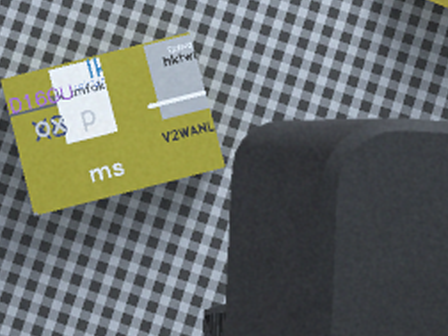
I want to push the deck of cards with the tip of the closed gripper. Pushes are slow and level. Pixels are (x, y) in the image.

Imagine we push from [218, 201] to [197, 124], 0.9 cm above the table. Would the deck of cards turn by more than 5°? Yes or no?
Yes
